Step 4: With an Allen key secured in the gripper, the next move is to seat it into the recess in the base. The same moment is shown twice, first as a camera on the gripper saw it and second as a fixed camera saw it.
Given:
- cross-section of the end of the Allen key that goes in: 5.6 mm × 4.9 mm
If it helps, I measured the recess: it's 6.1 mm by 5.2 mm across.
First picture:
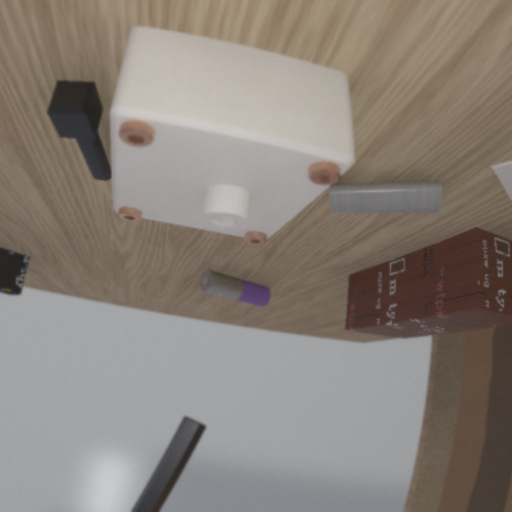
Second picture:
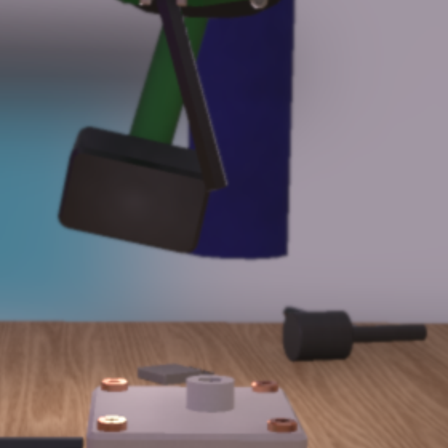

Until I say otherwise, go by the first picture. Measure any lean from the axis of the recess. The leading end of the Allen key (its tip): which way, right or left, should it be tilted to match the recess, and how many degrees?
Left, 16°

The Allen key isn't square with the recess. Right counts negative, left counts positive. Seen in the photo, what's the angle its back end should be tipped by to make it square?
-16°
